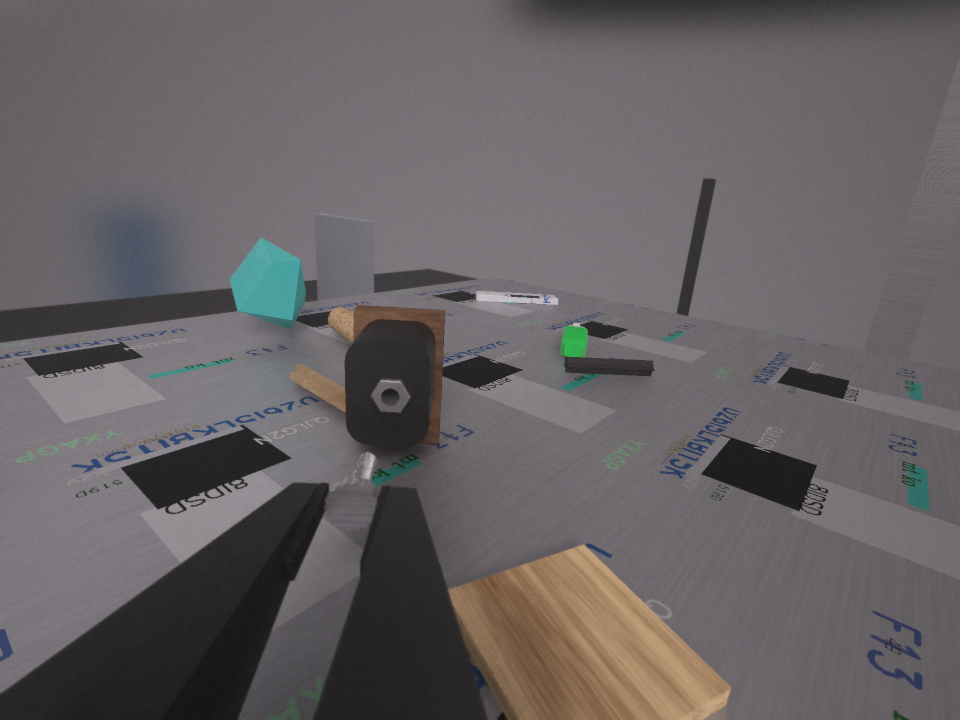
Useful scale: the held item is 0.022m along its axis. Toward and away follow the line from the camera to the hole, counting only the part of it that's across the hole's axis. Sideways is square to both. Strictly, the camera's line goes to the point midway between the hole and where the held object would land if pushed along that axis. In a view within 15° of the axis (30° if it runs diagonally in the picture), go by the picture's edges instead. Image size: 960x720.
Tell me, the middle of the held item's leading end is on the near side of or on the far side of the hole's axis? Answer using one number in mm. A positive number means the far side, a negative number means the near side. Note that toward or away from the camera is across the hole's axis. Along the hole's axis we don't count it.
0.8
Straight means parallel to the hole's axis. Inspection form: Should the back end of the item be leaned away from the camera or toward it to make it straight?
The back end should be leaned 3° away from the camera.
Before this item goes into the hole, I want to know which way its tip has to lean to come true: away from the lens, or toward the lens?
Toward the lens
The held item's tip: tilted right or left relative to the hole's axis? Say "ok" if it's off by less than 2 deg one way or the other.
ok
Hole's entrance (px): [390, 397]
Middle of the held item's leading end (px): [368, 460]
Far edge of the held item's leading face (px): [365, 468]
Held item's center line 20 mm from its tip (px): [353, 502]
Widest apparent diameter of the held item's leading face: 18 px
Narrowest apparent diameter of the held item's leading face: 16 px
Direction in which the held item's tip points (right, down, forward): [-0.05, -0.27, 0.96]
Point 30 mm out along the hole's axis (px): [374, 438]
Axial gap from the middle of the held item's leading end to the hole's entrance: 40.6 mm
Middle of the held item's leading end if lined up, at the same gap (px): [367, 457]
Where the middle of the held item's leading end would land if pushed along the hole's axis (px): [390, 399]
